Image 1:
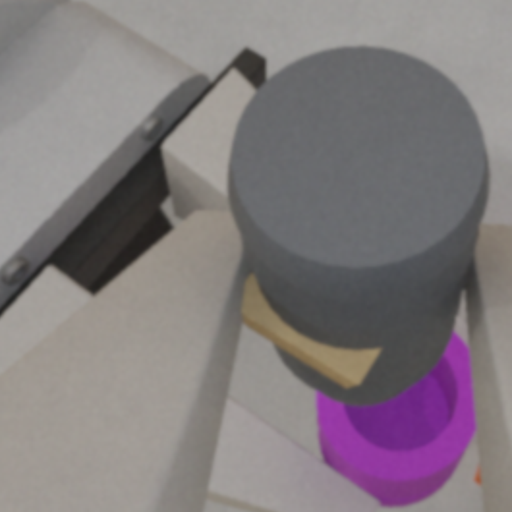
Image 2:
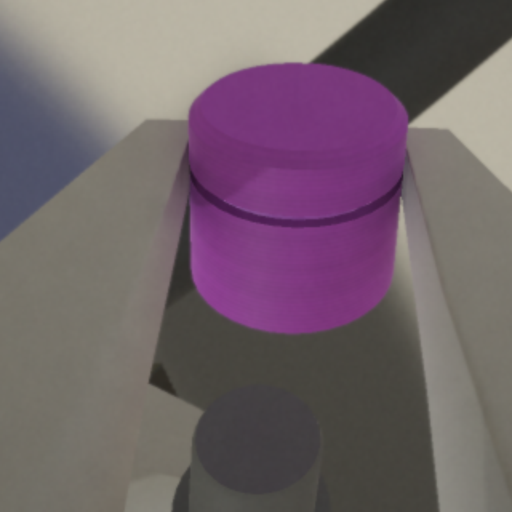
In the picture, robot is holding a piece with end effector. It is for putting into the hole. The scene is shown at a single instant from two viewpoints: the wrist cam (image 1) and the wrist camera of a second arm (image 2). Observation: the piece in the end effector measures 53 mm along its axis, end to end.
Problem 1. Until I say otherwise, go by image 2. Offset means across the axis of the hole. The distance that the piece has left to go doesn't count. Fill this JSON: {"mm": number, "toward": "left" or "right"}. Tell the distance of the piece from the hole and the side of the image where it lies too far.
{"mm": 4.2, "toward": "left"}
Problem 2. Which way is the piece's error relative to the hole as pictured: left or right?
Left
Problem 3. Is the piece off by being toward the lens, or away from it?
Toward the lens, 5.4 mm.
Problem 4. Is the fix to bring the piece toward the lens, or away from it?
Away from the lens, 5.4 mm.
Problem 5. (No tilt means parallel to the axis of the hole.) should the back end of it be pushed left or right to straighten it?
right
